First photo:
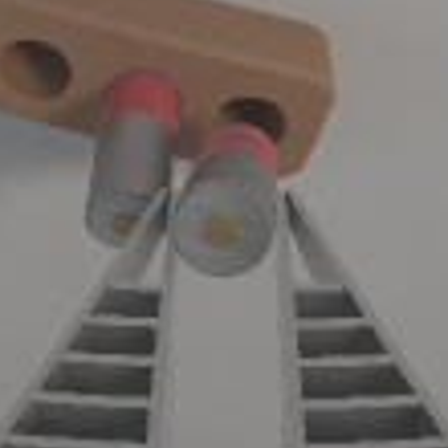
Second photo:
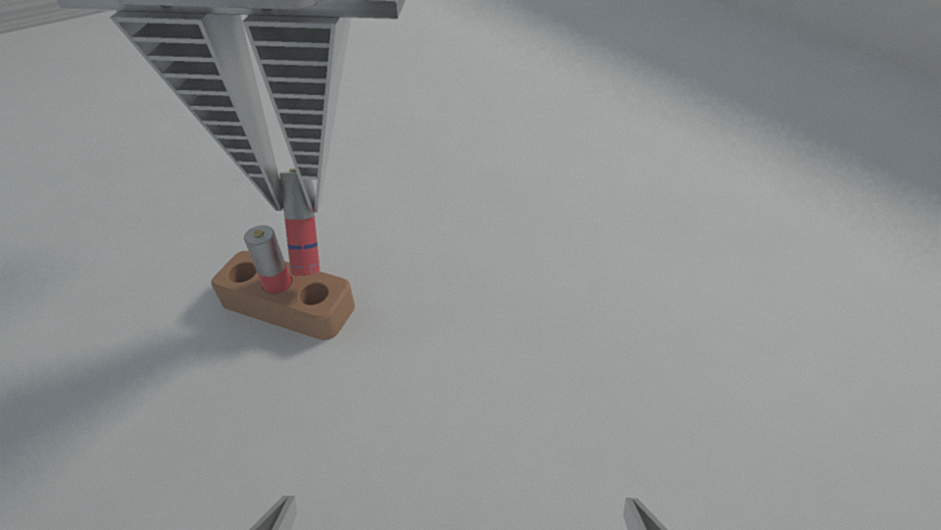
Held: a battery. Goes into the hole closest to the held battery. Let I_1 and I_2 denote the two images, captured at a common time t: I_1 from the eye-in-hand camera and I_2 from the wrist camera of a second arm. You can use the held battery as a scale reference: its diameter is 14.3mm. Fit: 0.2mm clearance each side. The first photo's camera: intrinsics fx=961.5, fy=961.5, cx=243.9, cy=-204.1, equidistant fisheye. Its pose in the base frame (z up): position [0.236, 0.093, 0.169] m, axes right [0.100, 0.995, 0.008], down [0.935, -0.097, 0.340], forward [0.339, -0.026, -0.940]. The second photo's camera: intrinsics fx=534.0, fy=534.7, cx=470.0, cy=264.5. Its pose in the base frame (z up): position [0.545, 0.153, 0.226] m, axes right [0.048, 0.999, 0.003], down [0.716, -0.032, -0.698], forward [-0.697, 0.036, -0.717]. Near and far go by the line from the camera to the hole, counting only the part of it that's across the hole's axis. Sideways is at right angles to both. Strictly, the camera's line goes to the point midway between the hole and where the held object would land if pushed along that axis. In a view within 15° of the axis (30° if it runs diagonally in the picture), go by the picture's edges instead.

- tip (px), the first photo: (239, 160)
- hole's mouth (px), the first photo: (248, 127)
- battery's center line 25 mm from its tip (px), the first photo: (231, 189)
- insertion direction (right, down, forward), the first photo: [-0.01, -0.34, 0.94]
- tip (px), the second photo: (305, 272)
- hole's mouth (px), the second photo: (313, 293)
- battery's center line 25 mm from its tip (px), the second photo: (300, 223)
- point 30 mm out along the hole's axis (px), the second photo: (300, 251)
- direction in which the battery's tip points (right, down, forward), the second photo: [0.02, 0.96, 0.26]
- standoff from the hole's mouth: 13.0 mm
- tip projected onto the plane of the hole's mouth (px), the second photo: (311, 289)
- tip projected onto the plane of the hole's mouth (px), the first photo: (238, 117)

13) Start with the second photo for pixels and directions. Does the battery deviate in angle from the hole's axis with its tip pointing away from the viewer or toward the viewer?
toward

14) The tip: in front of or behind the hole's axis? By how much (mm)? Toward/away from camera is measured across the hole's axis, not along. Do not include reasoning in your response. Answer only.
3.2 mm behind

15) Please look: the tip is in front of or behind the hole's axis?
behind

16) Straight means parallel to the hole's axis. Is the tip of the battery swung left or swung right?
It's swung left.

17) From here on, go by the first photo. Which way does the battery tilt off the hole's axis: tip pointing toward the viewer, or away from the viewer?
away

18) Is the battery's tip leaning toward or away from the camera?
It's leaning away from the camera.
